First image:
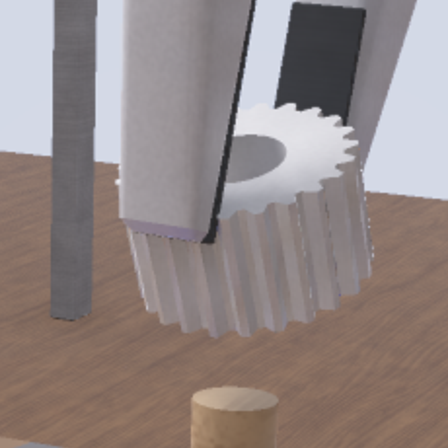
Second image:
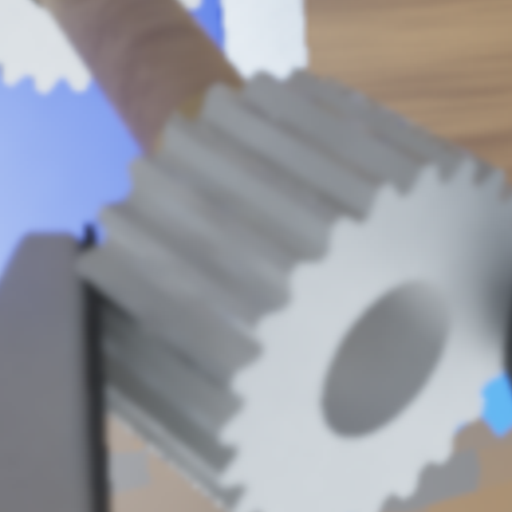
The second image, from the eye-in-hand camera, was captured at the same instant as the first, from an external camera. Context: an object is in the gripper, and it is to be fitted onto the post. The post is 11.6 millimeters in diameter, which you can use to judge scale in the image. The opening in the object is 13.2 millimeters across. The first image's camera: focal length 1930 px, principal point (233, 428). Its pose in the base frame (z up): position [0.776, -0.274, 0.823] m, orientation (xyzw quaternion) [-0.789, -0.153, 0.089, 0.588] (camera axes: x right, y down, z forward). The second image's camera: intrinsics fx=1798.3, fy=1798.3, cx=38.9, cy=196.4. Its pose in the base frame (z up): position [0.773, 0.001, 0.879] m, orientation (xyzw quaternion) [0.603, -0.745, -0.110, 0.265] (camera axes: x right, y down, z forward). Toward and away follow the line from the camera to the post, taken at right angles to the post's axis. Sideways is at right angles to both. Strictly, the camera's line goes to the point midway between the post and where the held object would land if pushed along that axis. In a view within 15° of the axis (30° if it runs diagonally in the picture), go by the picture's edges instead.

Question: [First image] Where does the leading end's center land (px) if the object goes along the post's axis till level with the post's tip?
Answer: (251, 390)
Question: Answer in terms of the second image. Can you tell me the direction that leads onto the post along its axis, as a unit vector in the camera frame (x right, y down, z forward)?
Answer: [-0.26, -0.48, 0.84]
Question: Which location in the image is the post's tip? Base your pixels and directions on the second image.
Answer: (217, 146)
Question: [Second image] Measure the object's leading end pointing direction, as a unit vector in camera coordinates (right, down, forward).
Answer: [-0.59, -0.43, 0.68]
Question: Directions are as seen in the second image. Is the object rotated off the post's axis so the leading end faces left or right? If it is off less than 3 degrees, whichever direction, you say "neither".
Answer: Left
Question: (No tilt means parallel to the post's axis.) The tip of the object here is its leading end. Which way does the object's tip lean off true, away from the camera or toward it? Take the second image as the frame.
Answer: Toward
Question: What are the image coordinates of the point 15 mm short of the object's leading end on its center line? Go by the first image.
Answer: (239, 174)
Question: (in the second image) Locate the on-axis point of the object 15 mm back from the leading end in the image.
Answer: (364, 345)
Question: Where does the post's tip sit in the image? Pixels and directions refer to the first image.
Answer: (235, 398)
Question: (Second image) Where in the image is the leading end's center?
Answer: (227, 252)
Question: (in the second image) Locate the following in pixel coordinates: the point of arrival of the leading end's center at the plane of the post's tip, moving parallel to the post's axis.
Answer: (161, 156)
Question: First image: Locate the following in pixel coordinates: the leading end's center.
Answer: (256, 273)
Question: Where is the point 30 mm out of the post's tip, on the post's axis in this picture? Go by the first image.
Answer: (244, 176)
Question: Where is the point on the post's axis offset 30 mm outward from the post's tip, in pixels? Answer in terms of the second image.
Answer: (360, 336)
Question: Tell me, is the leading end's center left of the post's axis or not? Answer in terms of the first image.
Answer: No
